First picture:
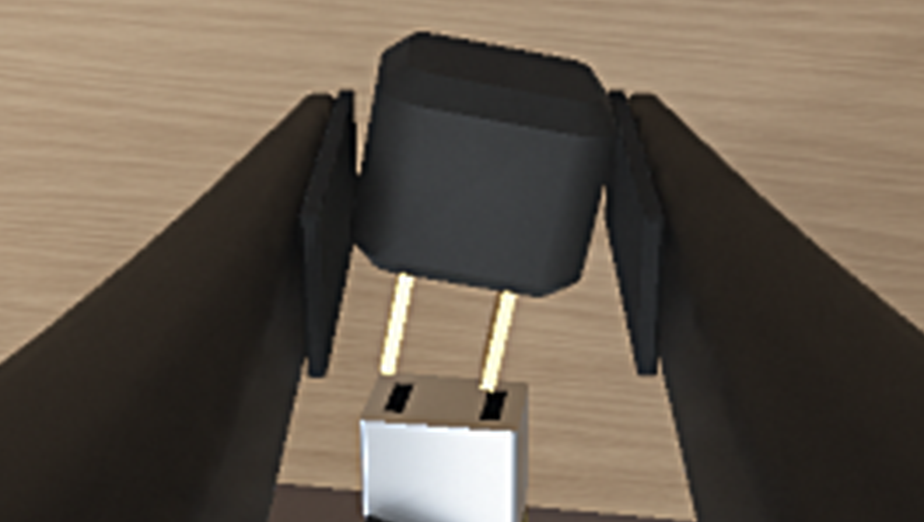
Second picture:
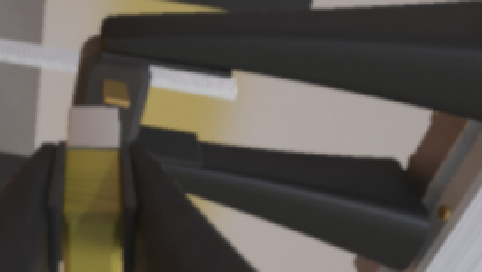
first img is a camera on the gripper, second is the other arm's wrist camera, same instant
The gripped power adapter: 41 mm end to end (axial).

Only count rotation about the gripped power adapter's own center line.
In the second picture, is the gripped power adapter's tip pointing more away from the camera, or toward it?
toward
